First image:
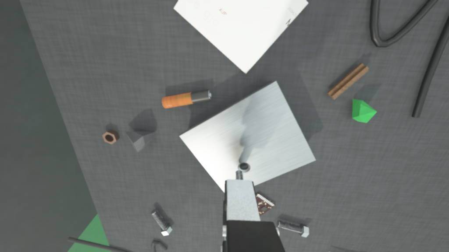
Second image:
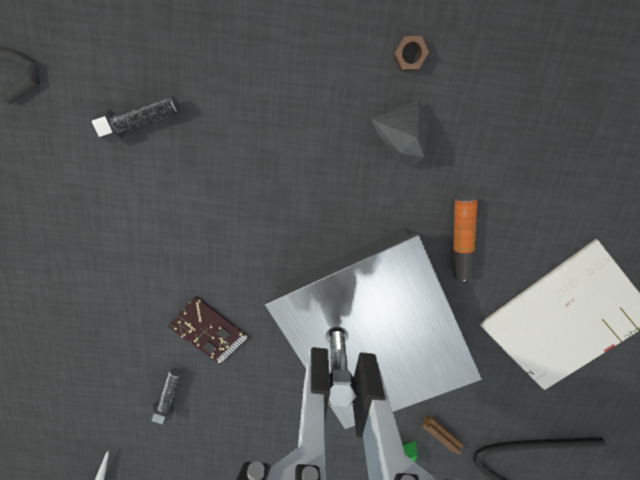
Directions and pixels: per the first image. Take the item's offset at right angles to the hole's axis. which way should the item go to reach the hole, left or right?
right

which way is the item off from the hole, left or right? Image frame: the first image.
left
